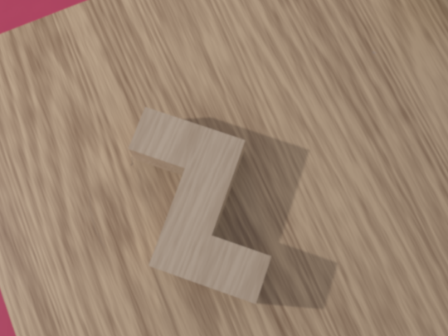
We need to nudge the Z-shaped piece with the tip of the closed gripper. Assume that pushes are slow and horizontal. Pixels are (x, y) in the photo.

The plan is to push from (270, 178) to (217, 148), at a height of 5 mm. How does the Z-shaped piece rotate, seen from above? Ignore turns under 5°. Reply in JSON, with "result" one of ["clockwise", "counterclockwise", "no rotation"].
{"result": "counterclockwise"}

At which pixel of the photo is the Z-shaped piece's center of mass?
(199, 204)

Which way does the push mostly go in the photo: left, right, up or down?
left
